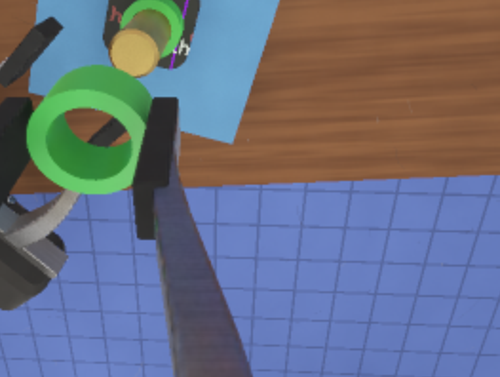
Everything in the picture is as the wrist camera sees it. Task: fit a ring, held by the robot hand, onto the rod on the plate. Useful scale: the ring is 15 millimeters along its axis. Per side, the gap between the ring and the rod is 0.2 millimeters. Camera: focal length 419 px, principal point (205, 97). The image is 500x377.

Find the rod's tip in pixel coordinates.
(132, 55)

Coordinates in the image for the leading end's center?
(102, 115)

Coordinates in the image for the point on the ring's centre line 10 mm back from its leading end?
(94, 134)

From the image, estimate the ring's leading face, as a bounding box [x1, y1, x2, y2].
[47, 64, 156, 160]

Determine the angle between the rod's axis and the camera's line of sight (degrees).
21 degrees

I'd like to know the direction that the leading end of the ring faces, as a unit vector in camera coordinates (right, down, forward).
[-0.01, -0.44, 0.90]

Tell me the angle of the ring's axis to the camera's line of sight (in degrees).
31 degrees

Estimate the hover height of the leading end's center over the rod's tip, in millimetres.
54.1 mm

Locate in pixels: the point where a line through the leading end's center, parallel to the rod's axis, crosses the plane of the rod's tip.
(140, 55)

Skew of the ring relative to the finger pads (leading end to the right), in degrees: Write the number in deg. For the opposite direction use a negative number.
-1

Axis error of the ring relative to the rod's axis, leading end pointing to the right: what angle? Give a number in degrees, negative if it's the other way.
-3

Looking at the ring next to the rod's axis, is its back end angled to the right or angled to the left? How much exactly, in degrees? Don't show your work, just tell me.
Right, 3 degrees
